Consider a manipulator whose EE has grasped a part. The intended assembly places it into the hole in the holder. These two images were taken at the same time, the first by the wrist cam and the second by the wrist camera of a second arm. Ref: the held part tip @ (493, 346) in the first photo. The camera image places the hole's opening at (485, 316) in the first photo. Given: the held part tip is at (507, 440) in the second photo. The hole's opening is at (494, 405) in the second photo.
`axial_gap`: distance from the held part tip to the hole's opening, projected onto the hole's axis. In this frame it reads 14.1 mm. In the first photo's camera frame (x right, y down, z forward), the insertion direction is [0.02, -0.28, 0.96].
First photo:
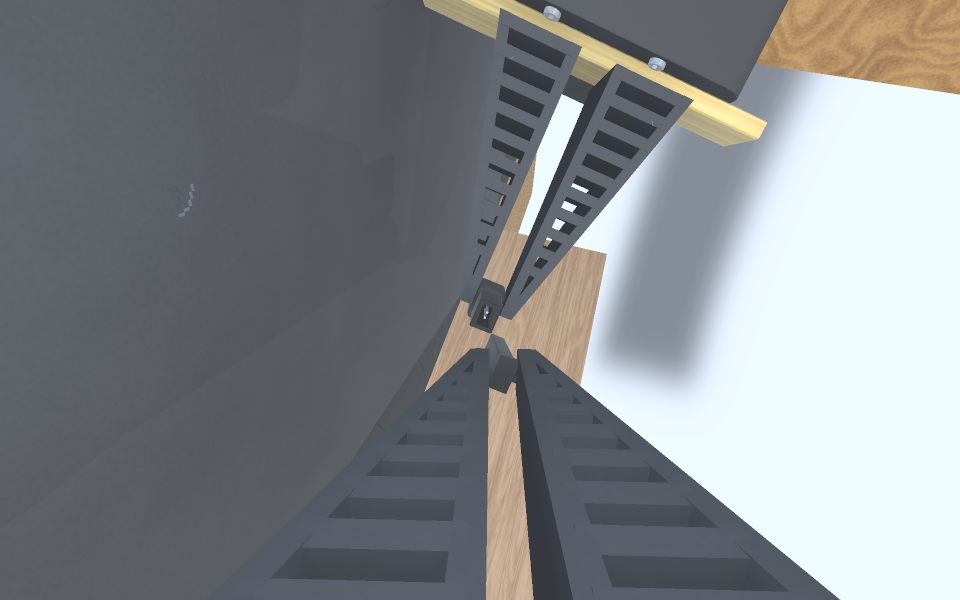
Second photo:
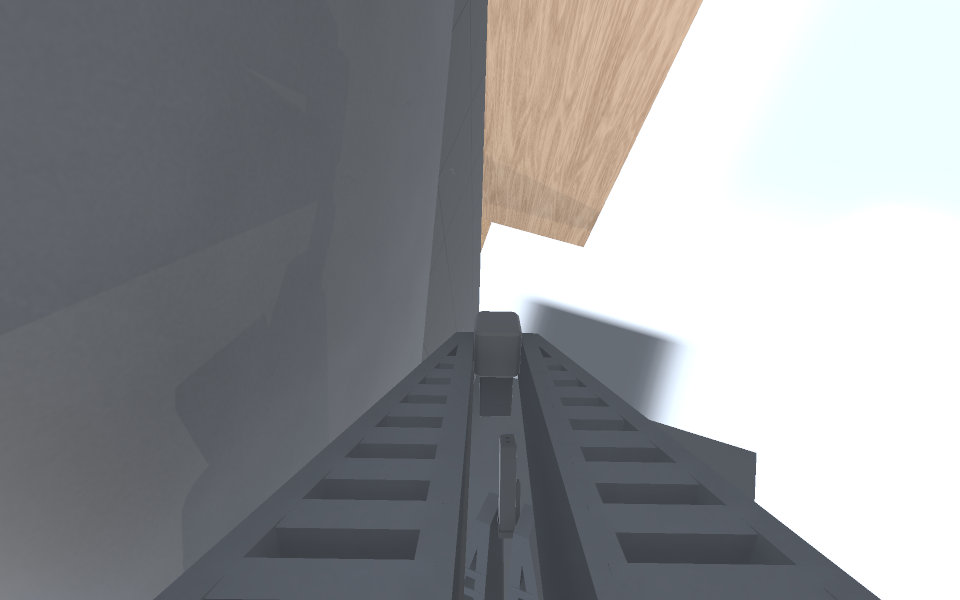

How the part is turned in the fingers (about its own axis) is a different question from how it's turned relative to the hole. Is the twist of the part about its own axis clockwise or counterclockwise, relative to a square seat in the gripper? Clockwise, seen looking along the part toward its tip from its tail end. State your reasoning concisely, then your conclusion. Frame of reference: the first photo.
Across its tip, its midline runs from (486, 343) to (500, 348)
Square in the fingers, that would run from (486, 346) to (500, 346)
So it's rolled about 22° clockwise
Final answer: clockwise
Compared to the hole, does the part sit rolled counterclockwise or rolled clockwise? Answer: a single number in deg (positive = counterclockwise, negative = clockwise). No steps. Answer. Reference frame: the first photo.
-1
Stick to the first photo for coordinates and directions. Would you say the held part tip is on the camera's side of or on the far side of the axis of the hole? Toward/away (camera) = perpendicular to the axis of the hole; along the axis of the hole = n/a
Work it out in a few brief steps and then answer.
The first photo: tip at (493, 346), hole at (485, 316)
The second photo: tip at (507, 440), hole at (494, 405)
Let g be the gap along the axis, d the offset away from the first photo's camera, and s the offset to the right in the first photo
s ≈ 2.6 mm
In the first photo it looks 9.0 mm out along the axis: 0.32 g + 0.95 d - 0.03 s = 9.0
In the second photo it looks 9.4 mm out along the axis: 0.81 g - 0.55 d + 0.19 s = 9.4
Solving: g = 14.2 mm, d = 4.8 mm
Final answer: far side
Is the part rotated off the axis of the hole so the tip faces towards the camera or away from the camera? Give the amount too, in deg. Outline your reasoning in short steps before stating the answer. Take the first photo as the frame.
If it were straight, the part would be seen about 23° from end-on
It's seen about 15° from end-on
Its tail end leans 23 - 15 = 8° towards the camera, so its tip points away from the camera
Final answer: 8° away
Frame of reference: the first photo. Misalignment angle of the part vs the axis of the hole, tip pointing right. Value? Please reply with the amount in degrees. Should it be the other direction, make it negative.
-5
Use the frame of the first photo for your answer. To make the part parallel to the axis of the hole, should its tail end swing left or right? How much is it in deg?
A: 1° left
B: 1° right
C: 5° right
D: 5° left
D
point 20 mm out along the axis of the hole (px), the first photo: (484, 338)
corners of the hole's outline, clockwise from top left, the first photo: (483, 304), (496, 309), (488, 328), (475, 323)
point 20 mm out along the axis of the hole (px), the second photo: (492, 465)
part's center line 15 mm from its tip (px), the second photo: (507, 487)
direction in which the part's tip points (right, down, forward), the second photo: [0.00, -0.98, -0.19]
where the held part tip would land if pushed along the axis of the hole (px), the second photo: (510, 397)
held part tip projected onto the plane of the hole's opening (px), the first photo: (493, 329)
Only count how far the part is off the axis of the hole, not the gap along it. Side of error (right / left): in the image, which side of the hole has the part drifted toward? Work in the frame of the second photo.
Right
